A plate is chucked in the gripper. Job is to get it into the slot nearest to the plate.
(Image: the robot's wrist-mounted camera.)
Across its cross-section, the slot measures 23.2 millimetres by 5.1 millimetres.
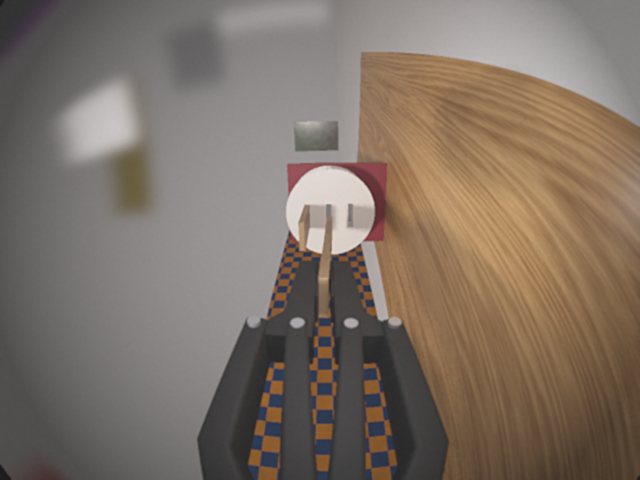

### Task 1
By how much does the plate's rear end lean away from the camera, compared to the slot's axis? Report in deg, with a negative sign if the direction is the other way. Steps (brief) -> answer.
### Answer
Tip at (329, 230)
50 mm back along its center line: (327, 258)
If it were straight, that would be at (330, 258)
The difference has a component of 0.4 px away from the camera
At about 1.49 px/mm, that's 0.4 / 1.49 = 0.3 mm
Its rear end leans asin(0.3 / 50) = 0° that way
=> 0

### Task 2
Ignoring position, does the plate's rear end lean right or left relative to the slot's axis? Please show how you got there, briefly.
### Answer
Tip at (329, 230)
50 mm back along its center line: (327, 258)
If it were straight, that would be at (330, 258)
The difference has a component of 3.7 px left
At about 1.66 px/mm, that's 3.7 / 1.66 = 2.2 mm
Its rear end leans asin(2.2 / 50) = 3° that way, so its tip points right
=> left

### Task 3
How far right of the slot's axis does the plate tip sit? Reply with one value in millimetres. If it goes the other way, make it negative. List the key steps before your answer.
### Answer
Tip at (329, 230), slot at (328, 215)
Gap along the axis ≈ 40.4 mm
Pushed straight in, it lands at (329, 215)
Its miss has a component of 0.2 px right
Scale that way ≈ 1.06 px/mm
Offset = 0.2 / 1.06 = 0.2 mm
=> +0.2
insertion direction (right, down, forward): [0.01, -0.36, 0.93]
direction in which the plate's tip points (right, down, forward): [0.05, -0.37, 0.93]
